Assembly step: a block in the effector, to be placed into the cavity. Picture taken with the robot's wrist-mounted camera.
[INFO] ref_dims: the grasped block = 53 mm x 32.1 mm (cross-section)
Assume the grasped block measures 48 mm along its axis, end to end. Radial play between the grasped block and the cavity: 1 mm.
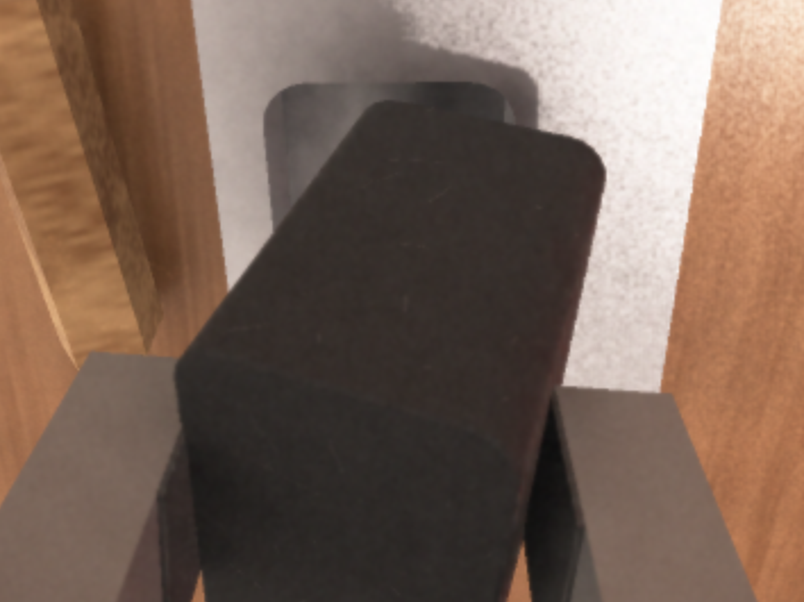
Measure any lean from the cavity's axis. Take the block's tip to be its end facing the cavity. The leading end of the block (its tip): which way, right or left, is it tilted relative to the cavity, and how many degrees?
Right, 16.9°
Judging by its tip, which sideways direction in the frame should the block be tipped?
Left
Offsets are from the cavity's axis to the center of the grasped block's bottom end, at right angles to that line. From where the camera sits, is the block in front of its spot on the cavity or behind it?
in front
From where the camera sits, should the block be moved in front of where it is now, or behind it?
behind
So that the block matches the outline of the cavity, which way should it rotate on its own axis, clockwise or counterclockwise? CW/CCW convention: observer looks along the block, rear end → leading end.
counterclockwise
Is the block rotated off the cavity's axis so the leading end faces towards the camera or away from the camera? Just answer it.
towards
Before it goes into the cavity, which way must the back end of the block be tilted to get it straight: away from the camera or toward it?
The back end must be tilted 5.4° toward the camera.
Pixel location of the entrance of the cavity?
[391, 258]
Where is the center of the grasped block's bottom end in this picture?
[463, 281]
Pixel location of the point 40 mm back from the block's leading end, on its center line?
[363, 511]
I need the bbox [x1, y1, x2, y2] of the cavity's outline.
[258, 81, 517, 403]
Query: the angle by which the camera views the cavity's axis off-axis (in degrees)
32.8°
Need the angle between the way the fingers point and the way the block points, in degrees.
20.2°
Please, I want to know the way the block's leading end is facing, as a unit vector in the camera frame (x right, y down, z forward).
[0.33, -0.55, 0.77]
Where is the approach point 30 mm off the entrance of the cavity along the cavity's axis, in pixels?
[381, 395]
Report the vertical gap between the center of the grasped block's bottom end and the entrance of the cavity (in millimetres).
7 mm
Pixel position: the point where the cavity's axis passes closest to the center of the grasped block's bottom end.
[389, 285]
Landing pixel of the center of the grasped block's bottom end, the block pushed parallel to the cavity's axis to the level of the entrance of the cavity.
[462, 254]
